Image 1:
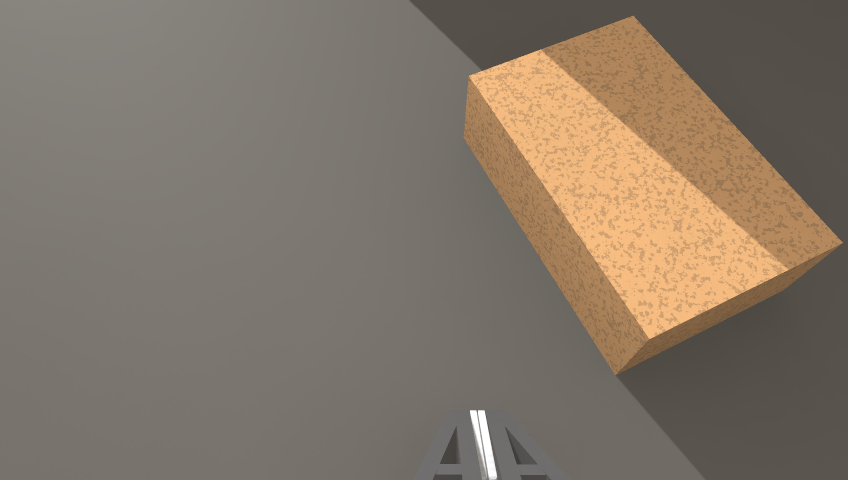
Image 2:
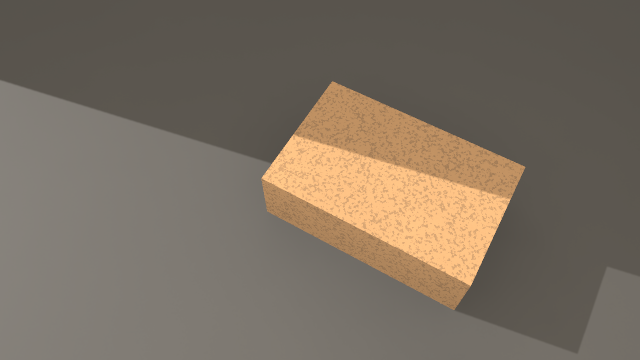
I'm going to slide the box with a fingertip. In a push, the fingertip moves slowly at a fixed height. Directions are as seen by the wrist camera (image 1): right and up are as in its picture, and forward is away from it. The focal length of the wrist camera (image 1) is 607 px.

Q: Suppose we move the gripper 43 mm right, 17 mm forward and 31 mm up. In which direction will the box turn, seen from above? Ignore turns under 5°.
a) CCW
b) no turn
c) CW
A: a
